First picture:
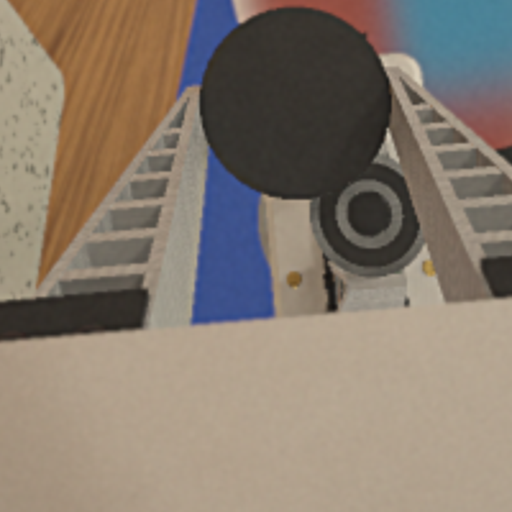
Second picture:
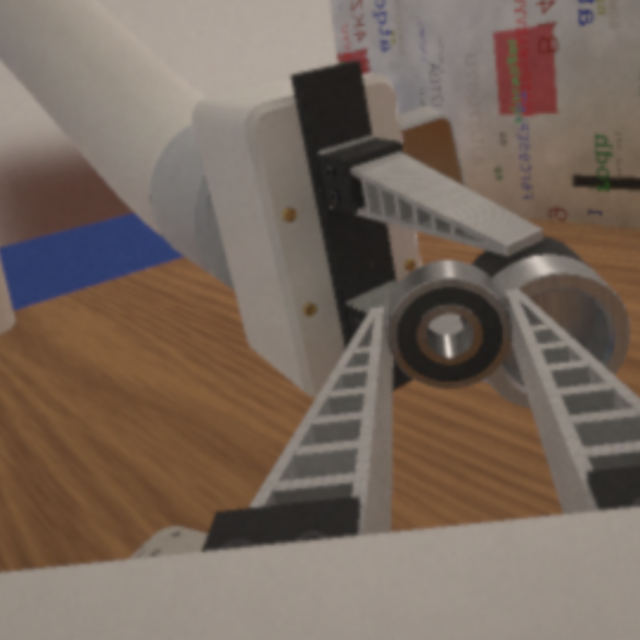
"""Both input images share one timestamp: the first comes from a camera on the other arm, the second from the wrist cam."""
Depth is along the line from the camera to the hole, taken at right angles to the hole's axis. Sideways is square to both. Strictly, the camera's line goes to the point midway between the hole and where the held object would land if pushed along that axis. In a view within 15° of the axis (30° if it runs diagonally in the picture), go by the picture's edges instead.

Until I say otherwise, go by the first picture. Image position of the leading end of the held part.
(369,213)
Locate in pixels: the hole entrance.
(295,106)
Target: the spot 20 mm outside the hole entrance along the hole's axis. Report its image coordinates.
(295,110)
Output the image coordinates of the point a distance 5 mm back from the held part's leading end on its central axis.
(367,214)
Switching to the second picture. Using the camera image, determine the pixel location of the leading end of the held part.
(446,315)
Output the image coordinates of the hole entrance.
(556,344)
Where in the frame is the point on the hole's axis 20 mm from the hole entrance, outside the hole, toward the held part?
(591,396)
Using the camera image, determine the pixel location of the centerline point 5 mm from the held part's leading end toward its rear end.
(448,326)
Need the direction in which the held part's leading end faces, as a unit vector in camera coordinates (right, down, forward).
[0.03, -0.30, 0.95]
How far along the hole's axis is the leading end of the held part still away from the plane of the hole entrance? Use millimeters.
2 mm
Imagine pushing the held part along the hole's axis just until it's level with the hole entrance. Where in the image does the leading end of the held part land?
(445,311)
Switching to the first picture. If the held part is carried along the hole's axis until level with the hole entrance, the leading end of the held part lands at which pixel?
(370,214)
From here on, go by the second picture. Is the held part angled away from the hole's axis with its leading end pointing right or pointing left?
right
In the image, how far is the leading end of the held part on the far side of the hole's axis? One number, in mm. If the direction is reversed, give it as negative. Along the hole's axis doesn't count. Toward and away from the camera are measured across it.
-20
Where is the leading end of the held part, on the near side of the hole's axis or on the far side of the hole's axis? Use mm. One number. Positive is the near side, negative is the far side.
20
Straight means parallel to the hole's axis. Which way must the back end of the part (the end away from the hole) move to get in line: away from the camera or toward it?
Away from the camera
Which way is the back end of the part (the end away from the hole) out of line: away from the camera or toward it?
Toward it
